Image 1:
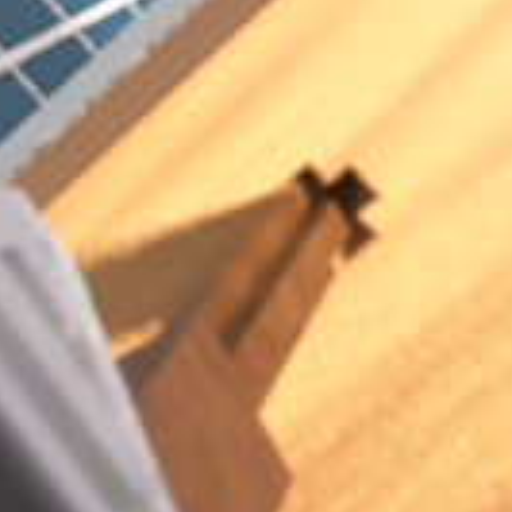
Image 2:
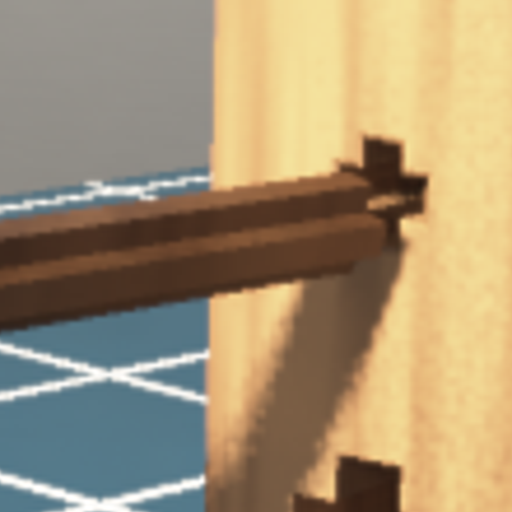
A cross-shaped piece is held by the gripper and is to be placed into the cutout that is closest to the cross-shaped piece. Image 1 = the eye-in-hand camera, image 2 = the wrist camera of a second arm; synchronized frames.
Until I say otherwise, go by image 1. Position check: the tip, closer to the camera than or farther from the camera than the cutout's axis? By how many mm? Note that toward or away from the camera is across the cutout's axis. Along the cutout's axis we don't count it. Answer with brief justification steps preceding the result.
Image 1: tip at (300, 237), cutout at (325, 216)
Image 2: tip at (350, 221), cutout at (378, 193)
Let g be the gap along the axis, d the offset away from image 1's camera, and s the offset to the right in image 1
s ≈ -1.9 mm
In image 1 it looks 1.7 mm out along the axis: 0.33 g + 0.94 d + 0.02 s = 1.7
In image 2 it looks 2.6 mm out along the axis: 0.55 g - 0.36 d - 0.75 s = 2.6
Solving: g = 2.7 mm, d = 0.9 mm
So: 0.9 mm farther
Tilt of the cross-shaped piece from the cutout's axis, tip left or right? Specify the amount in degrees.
7° right
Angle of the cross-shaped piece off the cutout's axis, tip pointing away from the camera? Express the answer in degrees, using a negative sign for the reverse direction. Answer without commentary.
8
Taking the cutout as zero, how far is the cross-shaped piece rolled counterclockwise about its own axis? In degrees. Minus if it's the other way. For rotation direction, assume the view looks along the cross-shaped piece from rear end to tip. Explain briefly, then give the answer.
Across its tip, its midline runs from (277, 196) to (323, 279)
Matched to the cutout, that would run from (268, 201) to (331, 273)
So it's rolled about 13° clockwise
So: -13
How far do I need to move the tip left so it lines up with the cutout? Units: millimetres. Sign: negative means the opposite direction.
-1.9
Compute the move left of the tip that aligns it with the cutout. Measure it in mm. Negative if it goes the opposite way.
-1.9
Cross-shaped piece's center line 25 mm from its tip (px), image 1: (247, 315)
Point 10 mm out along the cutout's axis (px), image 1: (323, 261)
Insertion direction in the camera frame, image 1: [0.10, -0.36, 0.93]
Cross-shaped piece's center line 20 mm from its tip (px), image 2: (160, 251)
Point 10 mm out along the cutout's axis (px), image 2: (306, 211)
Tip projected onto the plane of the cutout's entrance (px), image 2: (369, 216)
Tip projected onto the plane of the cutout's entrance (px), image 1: (301, 225)
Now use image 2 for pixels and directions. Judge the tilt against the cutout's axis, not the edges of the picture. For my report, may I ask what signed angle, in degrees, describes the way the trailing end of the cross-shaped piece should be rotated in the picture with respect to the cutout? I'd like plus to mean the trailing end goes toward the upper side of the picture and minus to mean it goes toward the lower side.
-4°
